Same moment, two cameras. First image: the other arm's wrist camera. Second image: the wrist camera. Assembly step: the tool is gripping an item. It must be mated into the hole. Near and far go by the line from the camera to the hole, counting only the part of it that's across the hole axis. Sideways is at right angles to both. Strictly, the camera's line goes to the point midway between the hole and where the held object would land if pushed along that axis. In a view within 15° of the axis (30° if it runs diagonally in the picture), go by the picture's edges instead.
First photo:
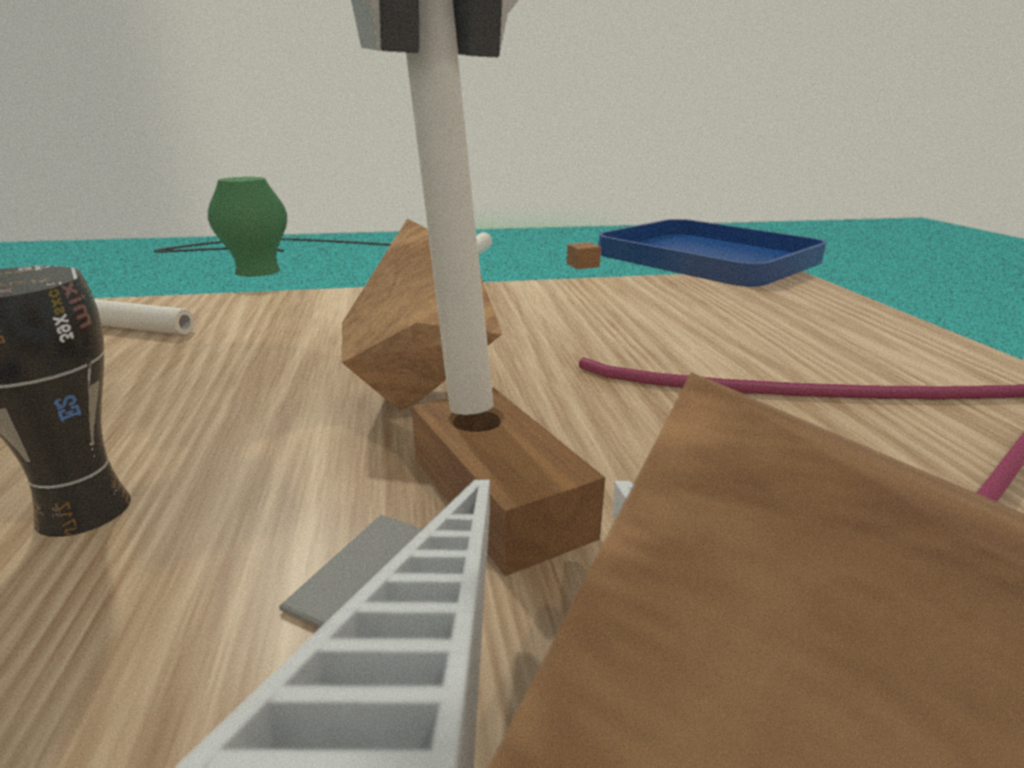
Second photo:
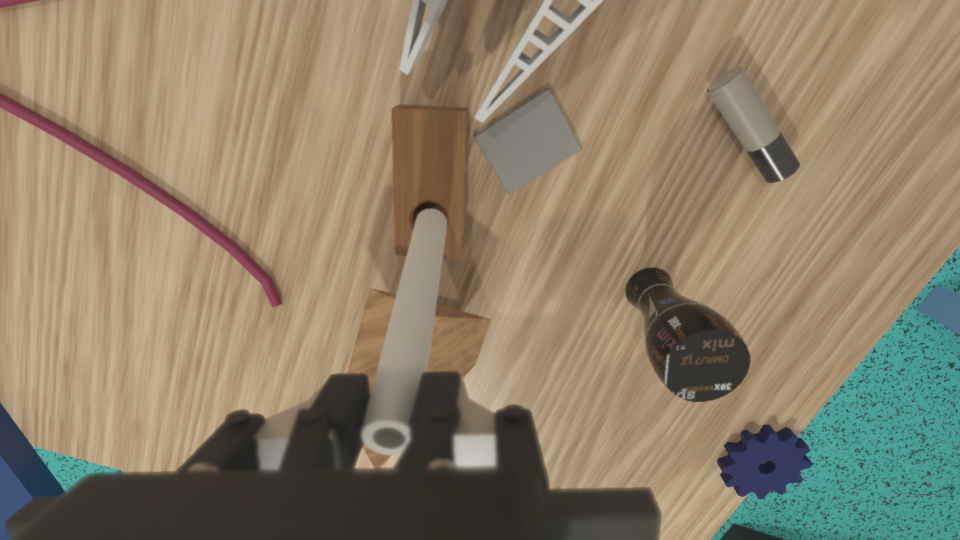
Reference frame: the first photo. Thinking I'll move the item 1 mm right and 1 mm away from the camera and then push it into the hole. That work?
Not yet. Tilt the item's back end 5 deg right and 9 deg towards the camera, pivoting on its tip. Then make that move, and push it straight in.
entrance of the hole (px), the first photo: [476, 418]
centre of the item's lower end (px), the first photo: [471, 406]
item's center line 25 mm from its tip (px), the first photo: [462, 324]
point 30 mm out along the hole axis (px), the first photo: [474, 324]
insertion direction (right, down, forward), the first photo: [-0.01, 0.91, 0.42]
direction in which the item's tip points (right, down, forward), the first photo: [0.09, 0.95, 0.29]
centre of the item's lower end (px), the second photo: [431, 222]
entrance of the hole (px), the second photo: [429, 219]
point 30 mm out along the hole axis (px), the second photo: [420, 243]
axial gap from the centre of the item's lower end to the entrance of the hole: 4 mm
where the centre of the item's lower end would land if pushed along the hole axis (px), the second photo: [432, 219]
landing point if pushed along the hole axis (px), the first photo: [472, 419]
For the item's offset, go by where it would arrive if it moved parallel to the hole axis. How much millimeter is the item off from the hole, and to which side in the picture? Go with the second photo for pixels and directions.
1 mm to the right
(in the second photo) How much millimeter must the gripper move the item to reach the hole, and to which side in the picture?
1 mm to the left
